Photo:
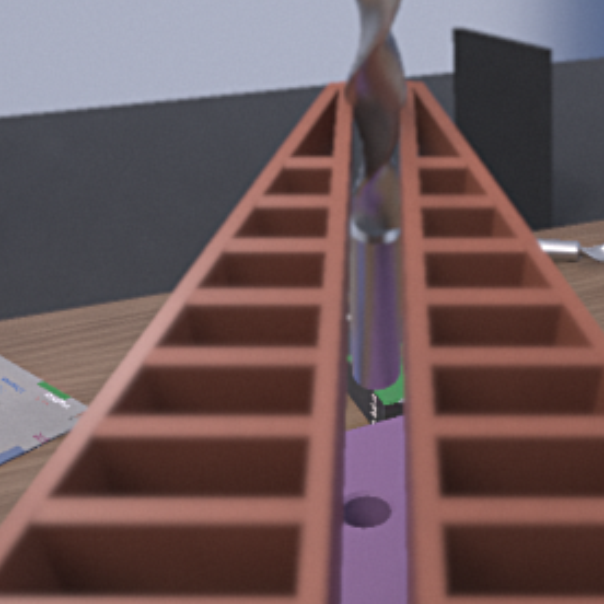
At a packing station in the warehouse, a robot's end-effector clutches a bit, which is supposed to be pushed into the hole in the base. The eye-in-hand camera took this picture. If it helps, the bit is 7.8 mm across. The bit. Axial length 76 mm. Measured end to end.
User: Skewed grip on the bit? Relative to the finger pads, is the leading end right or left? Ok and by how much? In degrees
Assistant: 0°

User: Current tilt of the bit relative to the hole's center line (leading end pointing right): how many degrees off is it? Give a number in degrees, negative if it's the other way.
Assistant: -1

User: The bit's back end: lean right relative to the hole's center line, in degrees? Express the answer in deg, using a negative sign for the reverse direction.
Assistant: 1

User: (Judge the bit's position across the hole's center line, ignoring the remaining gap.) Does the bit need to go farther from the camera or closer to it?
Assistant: Farther from the camera, by 3 mm.

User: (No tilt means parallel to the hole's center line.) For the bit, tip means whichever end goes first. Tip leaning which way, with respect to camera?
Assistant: Away from the camera.

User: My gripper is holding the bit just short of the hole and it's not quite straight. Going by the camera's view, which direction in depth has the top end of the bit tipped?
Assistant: Toward the camera

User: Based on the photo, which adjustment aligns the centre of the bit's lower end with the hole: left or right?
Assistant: Left

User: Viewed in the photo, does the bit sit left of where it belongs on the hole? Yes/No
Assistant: No

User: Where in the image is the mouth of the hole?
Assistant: (365, 508)

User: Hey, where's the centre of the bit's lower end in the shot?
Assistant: (376, 372)

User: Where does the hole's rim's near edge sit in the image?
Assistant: (366, 525)

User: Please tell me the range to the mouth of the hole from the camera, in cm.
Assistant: 16.8 cm

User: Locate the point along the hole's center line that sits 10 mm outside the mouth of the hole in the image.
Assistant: (363, 454)

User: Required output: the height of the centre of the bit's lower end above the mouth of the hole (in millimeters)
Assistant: 26

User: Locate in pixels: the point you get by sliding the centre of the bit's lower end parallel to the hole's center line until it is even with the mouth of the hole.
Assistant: (382, 518)

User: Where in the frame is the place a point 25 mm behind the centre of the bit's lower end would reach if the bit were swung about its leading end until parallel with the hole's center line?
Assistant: (370, 222)
